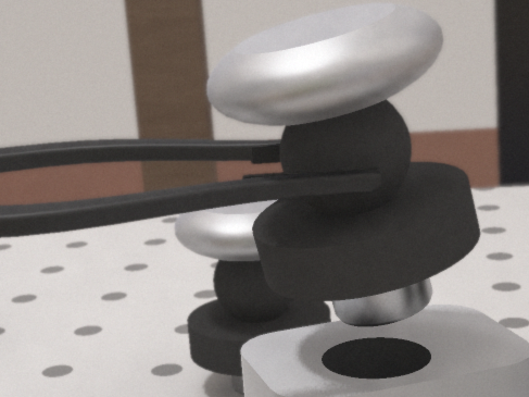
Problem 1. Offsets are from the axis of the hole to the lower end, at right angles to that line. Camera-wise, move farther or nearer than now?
Nearer
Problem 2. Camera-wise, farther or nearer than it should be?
Farther
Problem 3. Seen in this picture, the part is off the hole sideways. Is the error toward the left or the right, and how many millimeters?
Toward the right, 3 mm
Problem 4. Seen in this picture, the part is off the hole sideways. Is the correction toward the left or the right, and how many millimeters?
Toward the left, 3 mm
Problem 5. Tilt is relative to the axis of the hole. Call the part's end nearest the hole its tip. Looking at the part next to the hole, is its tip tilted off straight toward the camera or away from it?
Its tip is tilted off away from the camera.
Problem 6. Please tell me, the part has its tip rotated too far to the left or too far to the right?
Too far to the right.
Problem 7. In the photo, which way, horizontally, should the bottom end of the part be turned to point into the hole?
Left
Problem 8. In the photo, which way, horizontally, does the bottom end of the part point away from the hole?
Right
